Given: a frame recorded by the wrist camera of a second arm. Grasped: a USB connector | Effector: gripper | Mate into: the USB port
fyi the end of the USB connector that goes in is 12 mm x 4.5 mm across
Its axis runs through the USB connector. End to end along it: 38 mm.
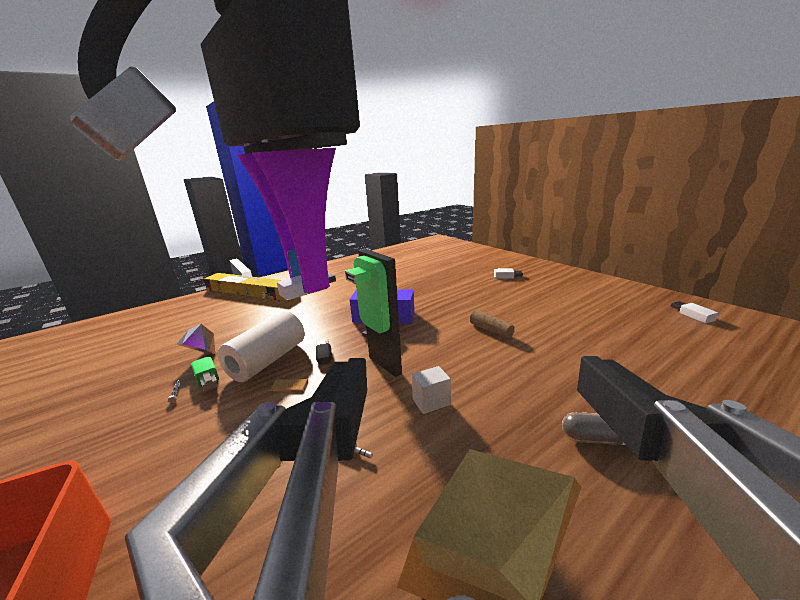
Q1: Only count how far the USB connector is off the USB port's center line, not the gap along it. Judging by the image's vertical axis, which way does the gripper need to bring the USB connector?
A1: Down

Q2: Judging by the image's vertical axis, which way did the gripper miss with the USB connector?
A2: Up

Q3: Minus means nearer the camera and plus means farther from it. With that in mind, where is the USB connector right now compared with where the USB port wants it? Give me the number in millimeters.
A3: -3.4 mm

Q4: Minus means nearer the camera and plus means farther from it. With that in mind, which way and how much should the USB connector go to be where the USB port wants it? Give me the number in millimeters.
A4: +3.4 mm

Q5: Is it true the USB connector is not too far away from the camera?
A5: Yes
